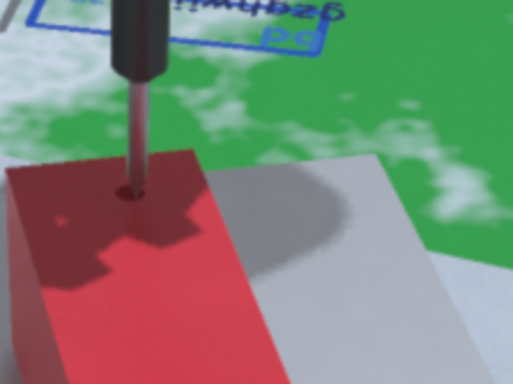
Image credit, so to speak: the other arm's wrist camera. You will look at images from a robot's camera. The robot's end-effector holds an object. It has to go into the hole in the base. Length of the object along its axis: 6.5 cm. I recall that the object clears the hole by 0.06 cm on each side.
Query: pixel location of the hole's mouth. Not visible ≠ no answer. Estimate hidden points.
[129, 193]

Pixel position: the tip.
[136, 199]

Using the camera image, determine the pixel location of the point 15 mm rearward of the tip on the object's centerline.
[138, 106]

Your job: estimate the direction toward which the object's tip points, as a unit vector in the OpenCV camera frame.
[-0.02, 0.69, 0.72]

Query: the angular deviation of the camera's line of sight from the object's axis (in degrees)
53

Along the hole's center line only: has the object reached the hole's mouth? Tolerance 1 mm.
Yes

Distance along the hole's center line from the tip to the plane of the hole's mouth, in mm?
0.2 mm

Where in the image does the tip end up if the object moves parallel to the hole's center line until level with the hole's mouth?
[136, 200]

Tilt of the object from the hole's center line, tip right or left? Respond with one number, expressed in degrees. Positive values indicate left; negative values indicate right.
1

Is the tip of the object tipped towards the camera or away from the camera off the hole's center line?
Away

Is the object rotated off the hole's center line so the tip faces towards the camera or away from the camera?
Away

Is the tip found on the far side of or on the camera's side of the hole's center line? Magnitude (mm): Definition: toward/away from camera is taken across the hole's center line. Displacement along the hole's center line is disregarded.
1.9 mm to the camera's side

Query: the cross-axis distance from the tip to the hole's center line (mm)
2.1
